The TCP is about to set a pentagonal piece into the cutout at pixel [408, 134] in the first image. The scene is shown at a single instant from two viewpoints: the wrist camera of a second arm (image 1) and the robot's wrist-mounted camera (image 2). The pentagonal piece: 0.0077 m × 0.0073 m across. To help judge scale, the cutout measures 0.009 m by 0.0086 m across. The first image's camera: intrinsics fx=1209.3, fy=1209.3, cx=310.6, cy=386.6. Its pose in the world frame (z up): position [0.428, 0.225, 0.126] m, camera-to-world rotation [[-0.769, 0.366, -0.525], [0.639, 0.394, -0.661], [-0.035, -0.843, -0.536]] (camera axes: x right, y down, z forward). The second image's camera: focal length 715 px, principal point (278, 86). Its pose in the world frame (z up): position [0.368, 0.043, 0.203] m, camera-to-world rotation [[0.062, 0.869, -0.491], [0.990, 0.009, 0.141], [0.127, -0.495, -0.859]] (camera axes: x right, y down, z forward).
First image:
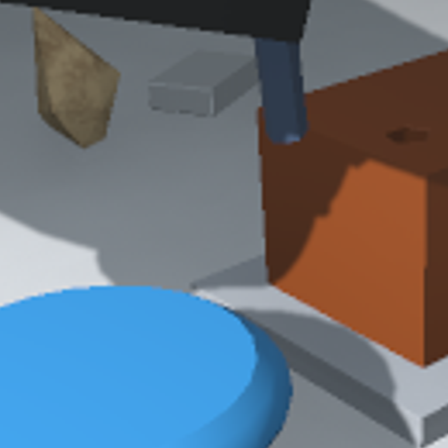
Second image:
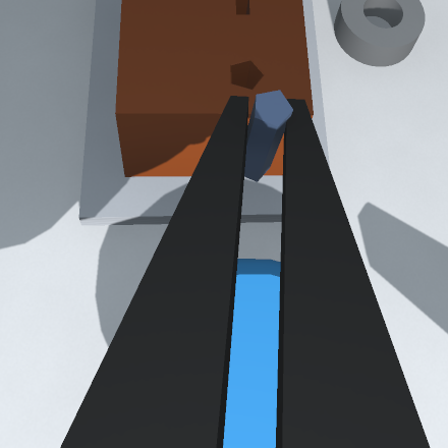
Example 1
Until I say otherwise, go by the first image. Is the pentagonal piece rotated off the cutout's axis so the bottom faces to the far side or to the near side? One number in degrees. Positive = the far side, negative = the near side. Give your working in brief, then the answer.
If it were straight, the pentagonal piece would be seen about 69° from end-on
It's seen about 66° from end-on
Its top leans 69 - 66 = 3° to the near side, so its bottom points to the far side
Answer: 3

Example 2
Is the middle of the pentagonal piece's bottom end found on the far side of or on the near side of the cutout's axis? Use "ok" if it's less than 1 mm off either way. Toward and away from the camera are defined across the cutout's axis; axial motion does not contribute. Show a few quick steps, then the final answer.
The first image: bottom at (287, 134), cutout at (408, 134)
The second image: bottom at (253, 166), cutout at (245, 74)
Let g be the gap along the axis, d the offset away from the first image's camera, and s the offset to the right in the first image
s ≈ -22.7 mm
In the first image it looks 0.1 mm out along the axis: 0.94 g + 0.35 d + 0.02 s = 0.1
In the second image it looks 5.3 mm across the axis (right is positive): -0.86 d + 0.5 s = 5.3
Solving: g = 7.8 mm, d = -19.4 mm
Answer: near side

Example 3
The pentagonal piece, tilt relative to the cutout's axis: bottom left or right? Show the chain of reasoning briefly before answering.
Bottom at (287, 134)
10 mm back along its center line: (280, 81)
If it were straight, that would be at (284, 80)
The difference has a component of 3.8 px left
At about 5.71 px/mm, that's 3.8 / 5.71 = 0.7 mm
Its top leans asin(0.7 / 10) = 4° that way, so its bottom points right
Answer: right

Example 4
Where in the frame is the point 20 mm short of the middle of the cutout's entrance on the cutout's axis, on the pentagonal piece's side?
(409, 32)

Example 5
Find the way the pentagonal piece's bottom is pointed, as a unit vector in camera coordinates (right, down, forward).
[0.10, 0.80, 0.58]

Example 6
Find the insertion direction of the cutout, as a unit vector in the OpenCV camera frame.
[0.04, 0.84, 0.54]

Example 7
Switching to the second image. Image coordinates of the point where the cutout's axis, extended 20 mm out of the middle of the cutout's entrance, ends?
(253, 31)

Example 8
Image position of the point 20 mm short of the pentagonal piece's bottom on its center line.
(263, 136)

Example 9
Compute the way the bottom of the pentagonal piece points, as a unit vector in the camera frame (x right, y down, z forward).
[-0.14, 0.41, 0.90]

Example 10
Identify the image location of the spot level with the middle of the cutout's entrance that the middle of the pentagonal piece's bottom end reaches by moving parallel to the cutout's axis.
(250, 178)

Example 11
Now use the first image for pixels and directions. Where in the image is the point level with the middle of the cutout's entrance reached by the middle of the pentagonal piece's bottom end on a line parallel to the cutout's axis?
(289, 176)

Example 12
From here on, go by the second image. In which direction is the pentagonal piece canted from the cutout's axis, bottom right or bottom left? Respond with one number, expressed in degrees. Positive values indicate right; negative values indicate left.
-1
